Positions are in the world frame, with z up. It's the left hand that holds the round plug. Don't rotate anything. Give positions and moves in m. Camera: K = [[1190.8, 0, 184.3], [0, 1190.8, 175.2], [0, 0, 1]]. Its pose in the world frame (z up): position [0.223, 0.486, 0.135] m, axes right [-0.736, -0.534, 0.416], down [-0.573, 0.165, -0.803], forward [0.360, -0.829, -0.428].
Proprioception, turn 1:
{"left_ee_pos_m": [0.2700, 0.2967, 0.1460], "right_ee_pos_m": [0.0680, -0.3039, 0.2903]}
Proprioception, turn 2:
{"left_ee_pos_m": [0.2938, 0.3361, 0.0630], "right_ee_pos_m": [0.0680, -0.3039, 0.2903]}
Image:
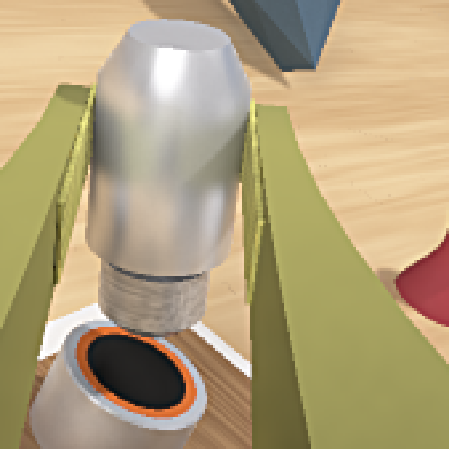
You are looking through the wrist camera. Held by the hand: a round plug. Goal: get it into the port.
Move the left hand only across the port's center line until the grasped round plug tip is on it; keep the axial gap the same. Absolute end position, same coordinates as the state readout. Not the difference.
[0.2920, 0.3349, 0.0630]
